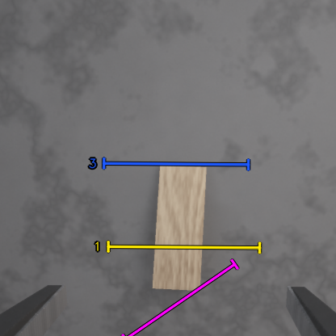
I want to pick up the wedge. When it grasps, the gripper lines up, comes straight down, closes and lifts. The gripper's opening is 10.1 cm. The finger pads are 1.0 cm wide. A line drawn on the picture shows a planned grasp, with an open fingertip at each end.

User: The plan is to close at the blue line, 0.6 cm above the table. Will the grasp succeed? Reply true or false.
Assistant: false
